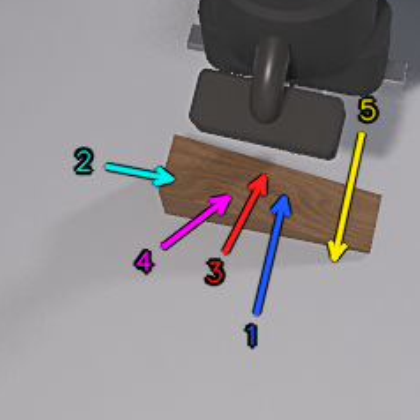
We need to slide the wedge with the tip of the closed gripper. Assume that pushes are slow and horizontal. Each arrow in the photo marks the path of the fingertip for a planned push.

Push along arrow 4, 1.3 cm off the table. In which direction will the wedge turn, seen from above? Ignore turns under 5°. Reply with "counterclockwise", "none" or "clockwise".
clockwise
